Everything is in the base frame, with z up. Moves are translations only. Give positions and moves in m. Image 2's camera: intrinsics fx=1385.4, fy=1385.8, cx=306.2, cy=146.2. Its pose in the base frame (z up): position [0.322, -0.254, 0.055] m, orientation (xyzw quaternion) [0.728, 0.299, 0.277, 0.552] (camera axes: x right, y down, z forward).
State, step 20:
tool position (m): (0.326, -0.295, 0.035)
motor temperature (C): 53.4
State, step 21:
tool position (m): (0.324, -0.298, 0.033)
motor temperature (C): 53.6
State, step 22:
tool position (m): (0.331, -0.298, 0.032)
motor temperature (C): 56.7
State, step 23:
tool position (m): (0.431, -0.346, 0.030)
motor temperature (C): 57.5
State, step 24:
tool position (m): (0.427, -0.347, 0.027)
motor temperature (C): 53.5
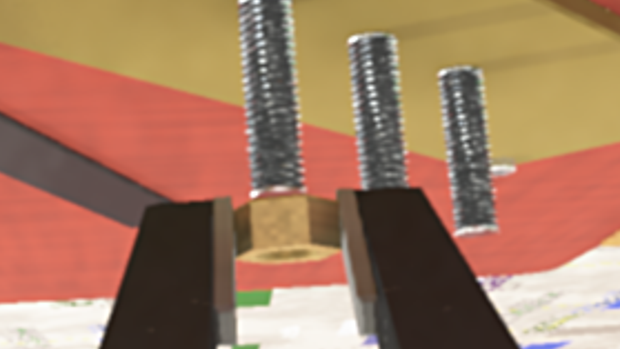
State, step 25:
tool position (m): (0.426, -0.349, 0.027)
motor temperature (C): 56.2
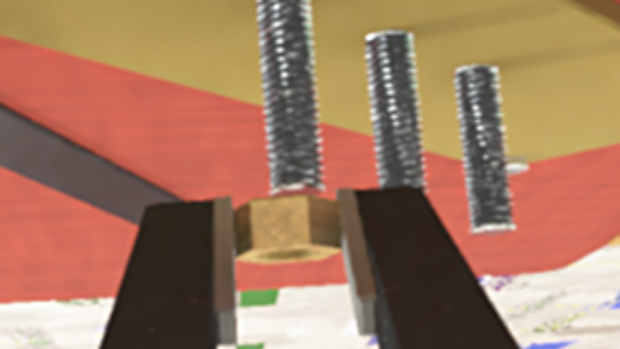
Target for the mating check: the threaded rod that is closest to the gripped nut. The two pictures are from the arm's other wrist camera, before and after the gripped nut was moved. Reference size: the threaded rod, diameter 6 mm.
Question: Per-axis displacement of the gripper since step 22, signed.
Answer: (0.095, -0.051, -0.005)
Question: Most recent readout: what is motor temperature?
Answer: 56.2 C
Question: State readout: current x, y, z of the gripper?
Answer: (0.426, -0.349, 0.027)
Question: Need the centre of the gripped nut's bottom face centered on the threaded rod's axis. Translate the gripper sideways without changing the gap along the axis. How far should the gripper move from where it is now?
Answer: (0.004, -0.002, 0.000)
